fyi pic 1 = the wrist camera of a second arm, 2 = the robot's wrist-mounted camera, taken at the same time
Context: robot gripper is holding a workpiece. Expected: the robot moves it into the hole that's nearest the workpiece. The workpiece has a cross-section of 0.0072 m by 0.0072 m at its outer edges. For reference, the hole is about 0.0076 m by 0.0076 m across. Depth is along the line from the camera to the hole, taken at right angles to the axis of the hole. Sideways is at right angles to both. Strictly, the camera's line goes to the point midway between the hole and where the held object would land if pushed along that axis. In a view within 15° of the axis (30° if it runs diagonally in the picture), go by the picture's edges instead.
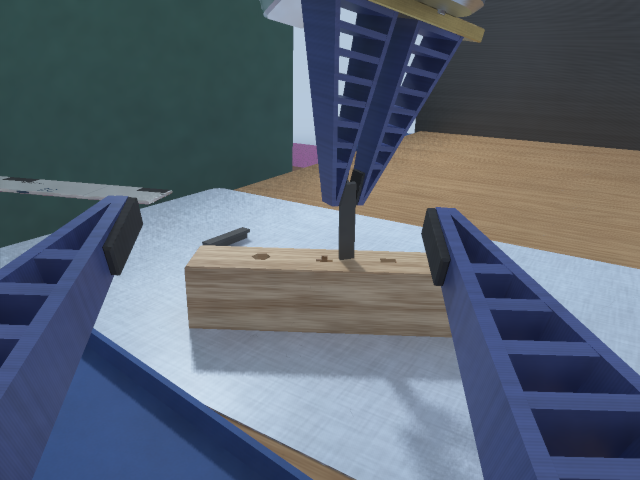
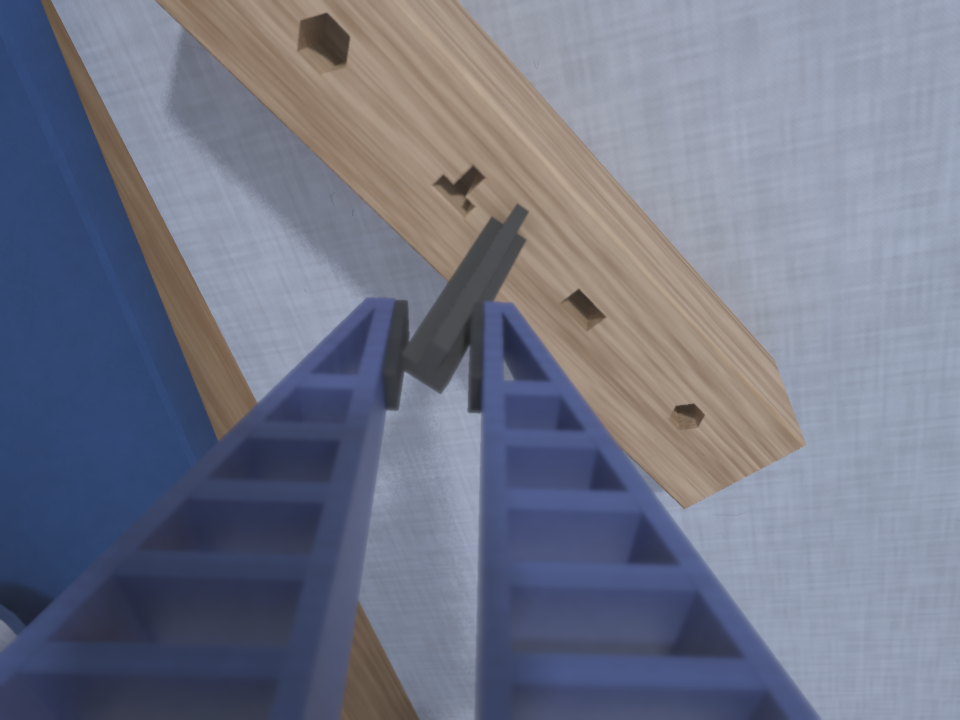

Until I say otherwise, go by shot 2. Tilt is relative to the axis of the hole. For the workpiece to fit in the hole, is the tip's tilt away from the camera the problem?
No

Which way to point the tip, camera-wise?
Away from the camera.

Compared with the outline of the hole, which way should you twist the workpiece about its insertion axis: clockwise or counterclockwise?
Twist it clockwise.

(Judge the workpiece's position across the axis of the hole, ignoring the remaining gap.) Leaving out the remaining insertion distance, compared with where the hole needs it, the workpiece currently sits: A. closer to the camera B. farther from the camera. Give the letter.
B

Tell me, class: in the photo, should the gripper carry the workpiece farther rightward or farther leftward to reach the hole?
It should carry it farther leftward.

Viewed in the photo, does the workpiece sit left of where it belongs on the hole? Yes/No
No

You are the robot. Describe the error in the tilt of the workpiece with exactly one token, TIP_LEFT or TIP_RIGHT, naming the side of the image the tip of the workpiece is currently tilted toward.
TIP_RIGHT

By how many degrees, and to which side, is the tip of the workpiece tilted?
6° to the right

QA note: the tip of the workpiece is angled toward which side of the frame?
Right
